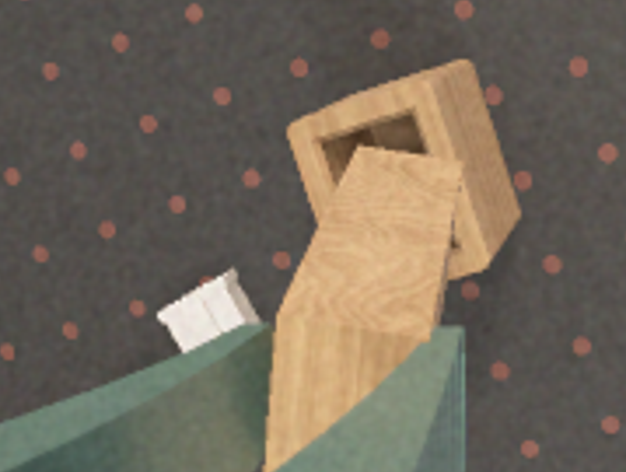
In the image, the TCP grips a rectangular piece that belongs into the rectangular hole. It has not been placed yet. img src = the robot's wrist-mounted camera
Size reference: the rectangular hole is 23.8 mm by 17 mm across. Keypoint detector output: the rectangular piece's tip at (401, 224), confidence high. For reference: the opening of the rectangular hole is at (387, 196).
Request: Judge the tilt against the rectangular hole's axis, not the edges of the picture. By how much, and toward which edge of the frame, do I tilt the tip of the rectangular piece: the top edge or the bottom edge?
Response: 6° toward the bottom edge
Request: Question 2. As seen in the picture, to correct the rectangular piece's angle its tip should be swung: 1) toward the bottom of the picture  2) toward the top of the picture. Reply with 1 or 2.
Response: 1
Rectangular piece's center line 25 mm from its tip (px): (384, 279)
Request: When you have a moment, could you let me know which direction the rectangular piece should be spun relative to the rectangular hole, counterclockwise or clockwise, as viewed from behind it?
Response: Counterclockwise
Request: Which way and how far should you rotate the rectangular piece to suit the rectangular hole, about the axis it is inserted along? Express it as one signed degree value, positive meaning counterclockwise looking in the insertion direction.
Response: +28°
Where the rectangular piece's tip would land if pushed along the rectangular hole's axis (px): (418, 208)
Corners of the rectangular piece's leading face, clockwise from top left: (358, 145), (463, 161), (443, 301), (341, 285)
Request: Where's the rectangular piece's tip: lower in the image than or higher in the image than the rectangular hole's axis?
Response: Lower
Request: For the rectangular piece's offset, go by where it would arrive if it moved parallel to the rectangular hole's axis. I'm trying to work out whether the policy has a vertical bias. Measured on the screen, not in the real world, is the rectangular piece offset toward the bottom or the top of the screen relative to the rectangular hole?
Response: Bottom
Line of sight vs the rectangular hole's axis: 17°
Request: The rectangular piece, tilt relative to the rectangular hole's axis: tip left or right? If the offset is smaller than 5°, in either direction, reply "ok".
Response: Left
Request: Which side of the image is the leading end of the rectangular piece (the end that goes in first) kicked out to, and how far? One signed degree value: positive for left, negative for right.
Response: 7°
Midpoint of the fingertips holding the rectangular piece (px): (358, 376)
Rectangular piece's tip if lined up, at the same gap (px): (368, 211)
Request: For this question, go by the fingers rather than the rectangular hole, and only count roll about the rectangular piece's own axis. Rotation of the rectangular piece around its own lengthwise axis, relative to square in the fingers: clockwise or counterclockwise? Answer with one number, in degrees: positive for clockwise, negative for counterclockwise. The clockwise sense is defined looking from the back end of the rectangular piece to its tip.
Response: 11
